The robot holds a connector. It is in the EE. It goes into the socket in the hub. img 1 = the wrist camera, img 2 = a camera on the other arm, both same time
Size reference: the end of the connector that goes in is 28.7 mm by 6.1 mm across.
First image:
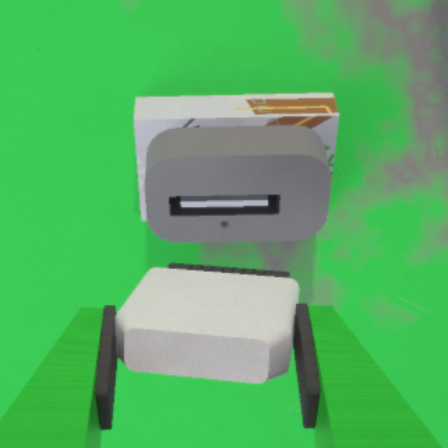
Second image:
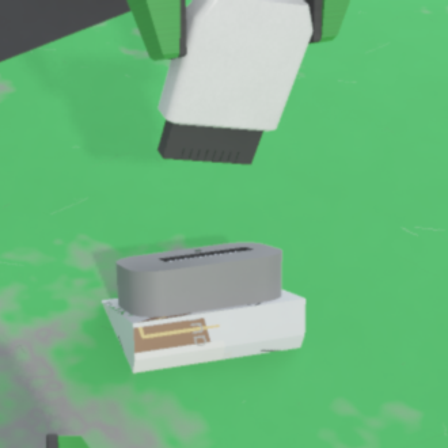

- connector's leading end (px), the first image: (228, 278)
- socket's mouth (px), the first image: (224, 205)
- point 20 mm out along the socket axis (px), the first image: (227, 254)
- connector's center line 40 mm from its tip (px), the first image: (200, 344)
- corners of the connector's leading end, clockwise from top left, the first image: (169, 262), (289, 271), (288, 296), (169, 286)
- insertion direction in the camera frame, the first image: [0.00, -0.67, 0.75]
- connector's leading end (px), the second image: (204, 157)
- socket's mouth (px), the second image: (205, 254)
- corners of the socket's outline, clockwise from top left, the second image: (157, 258), (245, 246), (254, 249), (164, 261)
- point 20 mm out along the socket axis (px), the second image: (204, 188)
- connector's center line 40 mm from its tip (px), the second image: (249, 17)
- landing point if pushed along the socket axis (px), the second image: (205, 254)
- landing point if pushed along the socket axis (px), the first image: (224, 205)

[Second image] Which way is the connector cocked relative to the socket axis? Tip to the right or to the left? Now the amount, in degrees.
left, 18 degrees

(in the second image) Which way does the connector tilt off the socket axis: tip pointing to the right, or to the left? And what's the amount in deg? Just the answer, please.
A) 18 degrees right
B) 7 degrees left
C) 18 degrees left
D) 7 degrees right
C

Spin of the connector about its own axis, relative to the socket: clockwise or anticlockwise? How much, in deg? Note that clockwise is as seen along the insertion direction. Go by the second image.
clockwise, 1 degree

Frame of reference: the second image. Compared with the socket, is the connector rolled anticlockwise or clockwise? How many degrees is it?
clockwise, 1 degree

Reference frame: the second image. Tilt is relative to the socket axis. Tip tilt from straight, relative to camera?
18° away from the camera.

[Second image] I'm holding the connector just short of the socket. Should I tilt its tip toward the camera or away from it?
Toward the camera.

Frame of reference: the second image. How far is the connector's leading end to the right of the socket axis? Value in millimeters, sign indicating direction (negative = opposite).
0.0
